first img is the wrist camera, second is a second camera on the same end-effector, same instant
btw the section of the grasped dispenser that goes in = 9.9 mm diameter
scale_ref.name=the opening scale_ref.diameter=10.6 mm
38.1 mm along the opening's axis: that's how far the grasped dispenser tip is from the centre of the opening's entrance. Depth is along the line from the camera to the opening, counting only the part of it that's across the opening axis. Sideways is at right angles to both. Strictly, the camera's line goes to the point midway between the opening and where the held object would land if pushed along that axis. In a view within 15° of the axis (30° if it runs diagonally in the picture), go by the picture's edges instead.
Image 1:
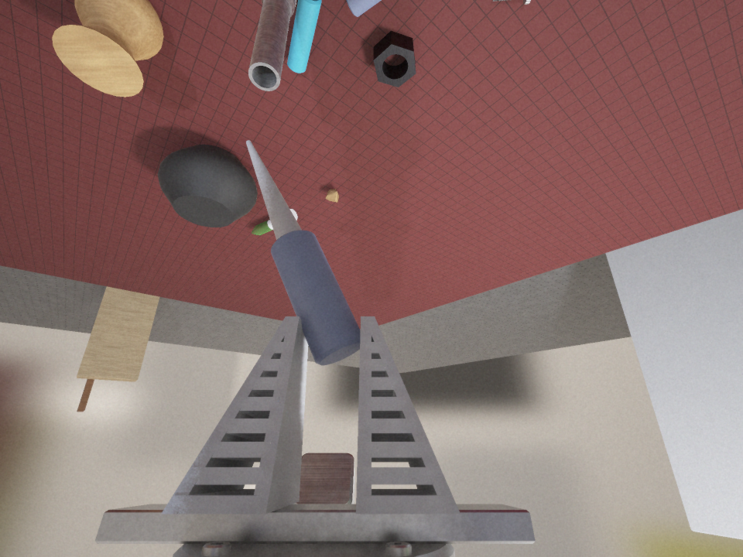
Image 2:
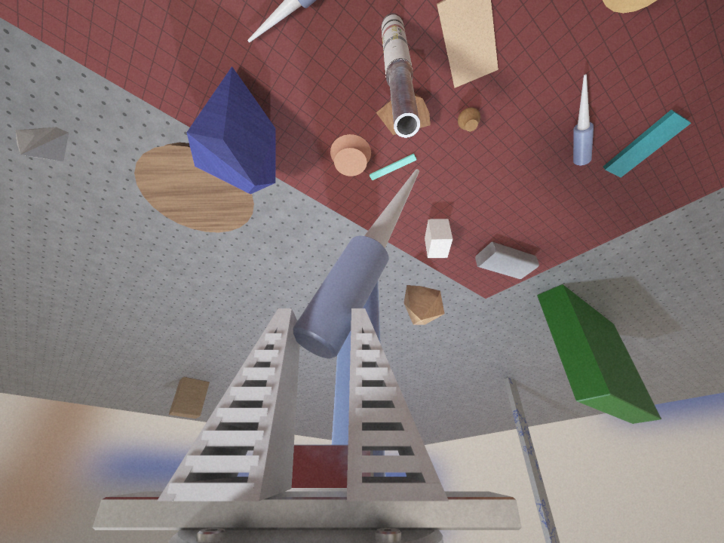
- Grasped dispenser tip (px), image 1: [248, 142]
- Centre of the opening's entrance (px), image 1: [264, 77]
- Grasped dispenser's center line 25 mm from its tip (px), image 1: [268, 187]
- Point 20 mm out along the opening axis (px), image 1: [258, 109]
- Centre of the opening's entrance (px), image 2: [407, 125]
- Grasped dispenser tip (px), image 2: [417, 171]
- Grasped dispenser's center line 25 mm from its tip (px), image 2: [396, 205]
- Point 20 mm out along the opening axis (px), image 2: [410, 147]
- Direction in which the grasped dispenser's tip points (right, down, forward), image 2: [0.43, -0.73, 0.53]
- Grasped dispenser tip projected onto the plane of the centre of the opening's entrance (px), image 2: [410, 125]
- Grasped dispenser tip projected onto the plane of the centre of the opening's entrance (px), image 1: [260, 77]
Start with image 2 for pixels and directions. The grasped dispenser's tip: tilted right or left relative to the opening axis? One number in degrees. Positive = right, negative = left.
25
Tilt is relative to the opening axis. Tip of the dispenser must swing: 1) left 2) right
1
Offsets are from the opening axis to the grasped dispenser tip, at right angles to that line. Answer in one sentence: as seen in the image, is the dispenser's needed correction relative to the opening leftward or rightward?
Its needed correction is leftward.
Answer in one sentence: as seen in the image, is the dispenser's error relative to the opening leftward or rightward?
Its error is rightward.
